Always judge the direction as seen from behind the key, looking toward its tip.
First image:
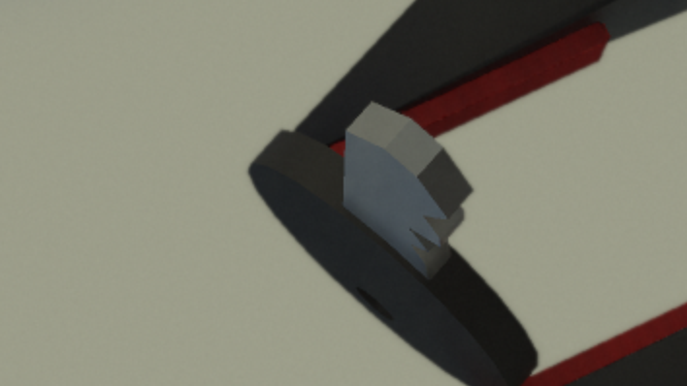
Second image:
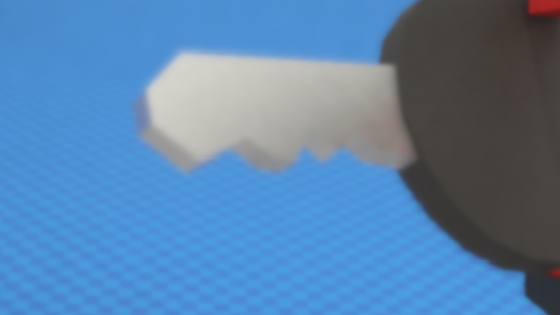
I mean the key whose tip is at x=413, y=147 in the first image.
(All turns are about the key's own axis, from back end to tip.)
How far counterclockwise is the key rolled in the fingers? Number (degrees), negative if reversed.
-23

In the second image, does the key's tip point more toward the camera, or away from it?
toward
